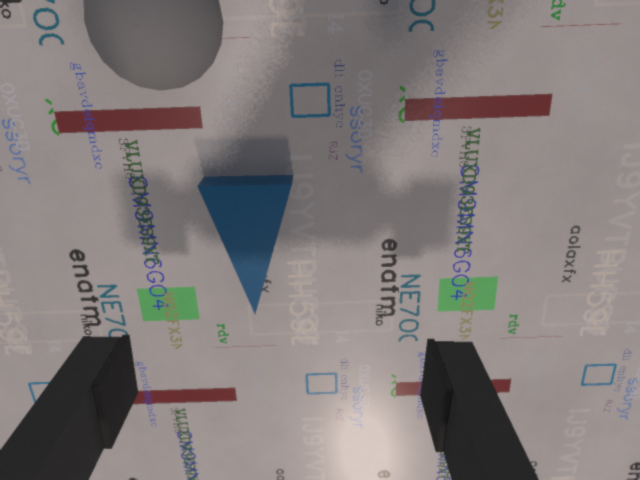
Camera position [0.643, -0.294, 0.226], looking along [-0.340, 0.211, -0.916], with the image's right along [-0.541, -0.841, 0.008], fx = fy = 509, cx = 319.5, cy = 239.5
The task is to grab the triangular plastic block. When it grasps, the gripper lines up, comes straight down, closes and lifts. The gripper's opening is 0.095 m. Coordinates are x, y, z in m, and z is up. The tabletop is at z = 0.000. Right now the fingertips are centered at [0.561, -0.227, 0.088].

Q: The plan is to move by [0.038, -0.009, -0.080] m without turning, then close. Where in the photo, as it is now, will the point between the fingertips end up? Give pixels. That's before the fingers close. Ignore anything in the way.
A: [259, 183]

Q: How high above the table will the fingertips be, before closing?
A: 0.008 m

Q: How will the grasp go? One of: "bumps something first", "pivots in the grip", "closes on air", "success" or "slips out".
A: success

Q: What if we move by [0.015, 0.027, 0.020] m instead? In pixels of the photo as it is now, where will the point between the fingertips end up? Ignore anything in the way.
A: [169, 413]

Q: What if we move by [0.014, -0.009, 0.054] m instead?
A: [261, 458]

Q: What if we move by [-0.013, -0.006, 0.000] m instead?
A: [316, 385]

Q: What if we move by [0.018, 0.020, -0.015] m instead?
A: [207, 329]

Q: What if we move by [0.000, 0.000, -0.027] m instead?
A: [284, 321]

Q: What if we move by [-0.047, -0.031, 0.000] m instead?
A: [428, 418]

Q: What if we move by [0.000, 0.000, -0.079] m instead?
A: [290, 261]

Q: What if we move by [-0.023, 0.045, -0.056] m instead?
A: [235, 366]
